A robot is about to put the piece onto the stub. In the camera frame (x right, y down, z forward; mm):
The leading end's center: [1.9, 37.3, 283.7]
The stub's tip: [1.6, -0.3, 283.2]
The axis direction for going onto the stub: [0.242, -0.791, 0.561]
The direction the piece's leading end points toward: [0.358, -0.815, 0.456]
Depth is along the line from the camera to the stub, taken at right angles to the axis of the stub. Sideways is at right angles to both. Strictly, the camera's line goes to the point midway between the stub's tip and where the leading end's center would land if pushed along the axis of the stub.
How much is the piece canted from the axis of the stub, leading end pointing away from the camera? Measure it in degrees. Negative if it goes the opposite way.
-6.7

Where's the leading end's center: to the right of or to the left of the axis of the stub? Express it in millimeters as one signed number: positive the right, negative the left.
11

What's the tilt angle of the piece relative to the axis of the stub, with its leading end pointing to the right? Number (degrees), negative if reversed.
6.2

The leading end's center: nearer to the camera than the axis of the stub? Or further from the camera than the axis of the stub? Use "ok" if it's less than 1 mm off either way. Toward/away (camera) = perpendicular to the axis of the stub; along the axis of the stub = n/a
further
